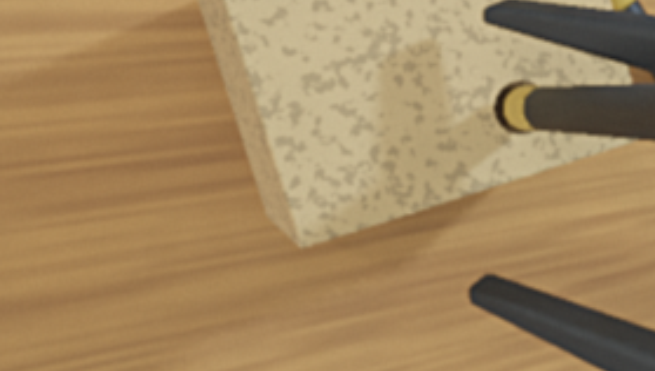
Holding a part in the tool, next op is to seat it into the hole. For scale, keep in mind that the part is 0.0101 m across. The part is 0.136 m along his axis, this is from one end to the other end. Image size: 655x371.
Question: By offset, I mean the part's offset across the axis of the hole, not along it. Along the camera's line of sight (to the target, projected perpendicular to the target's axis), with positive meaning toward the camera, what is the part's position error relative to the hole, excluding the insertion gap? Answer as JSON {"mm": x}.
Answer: {"mm": 1}
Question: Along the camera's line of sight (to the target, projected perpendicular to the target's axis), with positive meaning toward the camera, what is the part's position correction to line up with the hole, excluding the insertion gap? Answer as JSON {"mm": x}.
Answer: {"mm": -1}
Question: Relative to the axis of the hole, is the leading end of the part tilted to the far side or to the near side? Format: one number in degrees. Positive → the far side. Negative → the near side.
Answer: 0
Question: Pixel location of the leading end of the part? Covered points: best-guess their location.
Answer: (525, 107)
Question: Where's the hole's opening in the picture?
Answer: (521, 107)
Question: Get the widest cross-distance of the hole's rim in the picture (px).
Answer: 56
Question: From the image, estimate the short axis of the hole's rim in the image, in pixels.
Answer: 54
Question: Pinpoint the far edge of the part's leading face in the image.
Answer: (542, 108)
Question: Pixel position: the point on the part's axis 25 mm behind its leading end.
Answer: (563, 109)
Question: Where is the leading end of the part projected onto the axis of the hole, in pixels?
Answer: (530, 107)
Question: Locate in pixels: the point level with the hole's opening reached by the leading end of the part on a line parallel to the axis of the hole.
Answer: (516, 107)
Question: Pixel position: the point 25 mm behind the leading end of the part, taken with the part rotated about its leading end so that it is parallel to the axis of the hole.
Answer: (563, 109)
